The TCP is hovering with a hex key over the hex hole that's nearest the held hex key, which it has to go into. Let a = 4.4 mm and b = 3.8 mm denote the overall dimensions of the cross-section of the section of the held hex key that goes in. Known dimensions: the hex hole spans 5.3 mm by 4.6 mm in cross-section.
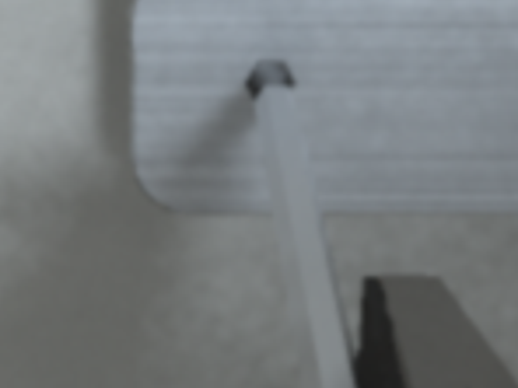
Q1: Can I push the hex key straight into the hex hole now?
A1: Yes. It's lined up and straight, so slide it straight in.
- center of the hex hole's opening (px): (270, 83)
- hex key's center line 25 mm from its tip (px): (293, 191)
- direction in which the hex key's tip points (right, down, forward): [0.00, -0.43, 0.90]
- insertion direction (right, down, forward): [0.00, -0.43, 0.90]
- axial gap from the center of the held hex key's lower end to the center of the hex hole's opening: 6.2 mm
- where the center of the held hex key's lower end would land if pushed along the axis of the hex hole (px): (271, 82)
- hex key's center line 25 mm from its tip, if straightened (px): (292, 192)
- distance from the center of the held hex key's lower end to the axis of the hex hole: 0.2 mm
